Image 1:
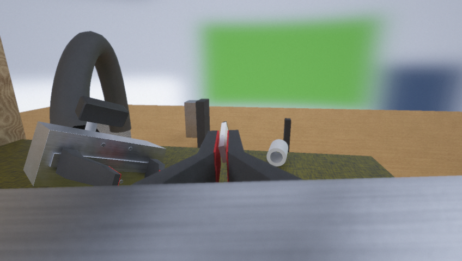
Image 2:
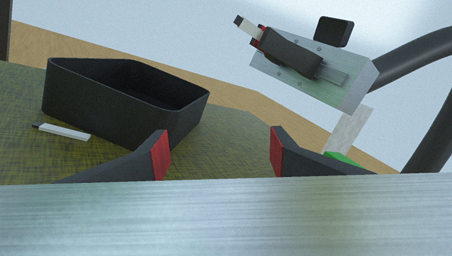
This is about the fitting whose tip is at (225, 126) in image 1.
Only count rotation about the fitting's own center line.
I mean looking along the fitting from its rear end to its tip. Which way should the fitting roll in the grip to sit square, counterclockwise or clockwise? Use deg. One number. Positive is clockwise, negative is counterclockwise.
11
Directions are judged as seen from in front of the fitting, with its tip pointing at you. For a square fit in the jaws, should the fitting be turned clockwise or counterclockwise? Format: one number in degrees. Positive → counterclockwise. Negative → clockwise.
11
